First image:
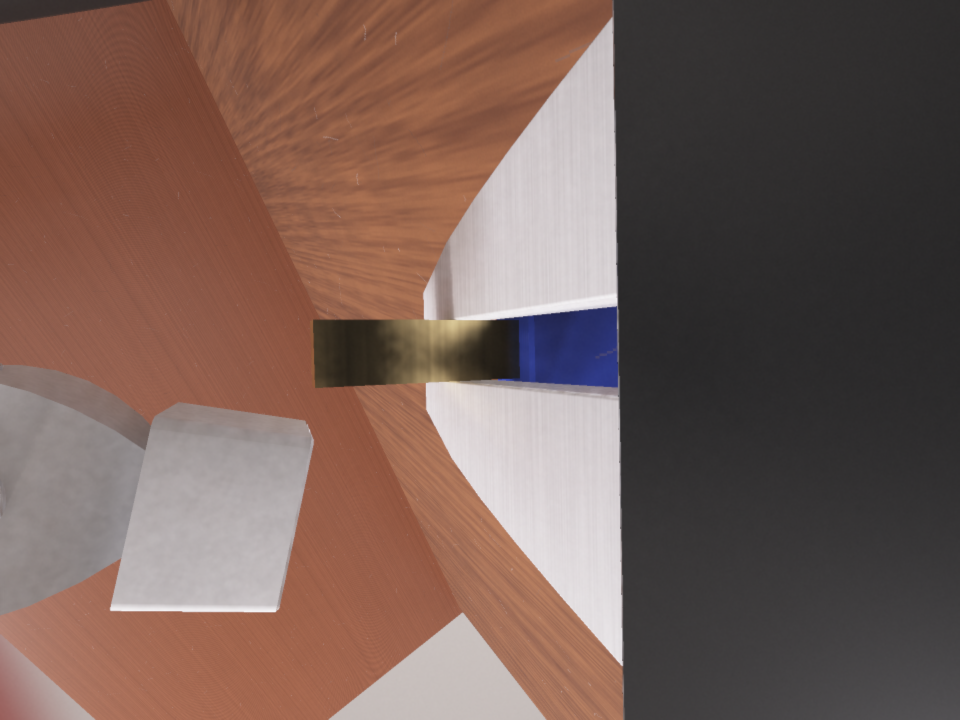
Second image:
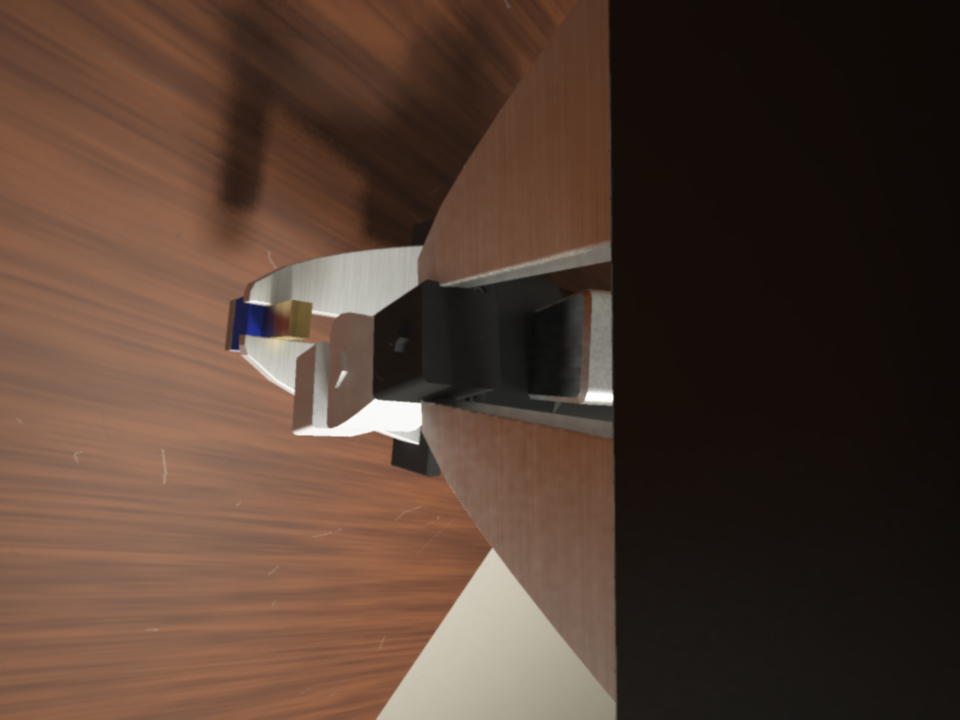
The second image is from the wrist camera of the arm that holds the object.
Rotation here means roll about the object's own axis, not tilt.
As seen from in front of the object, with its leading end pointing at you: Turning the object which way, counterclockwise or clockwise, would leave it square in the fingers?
clockwise

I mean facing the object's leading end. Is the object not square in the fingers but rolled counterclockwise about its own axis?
yes

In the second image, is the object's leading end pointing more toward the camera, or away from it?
away
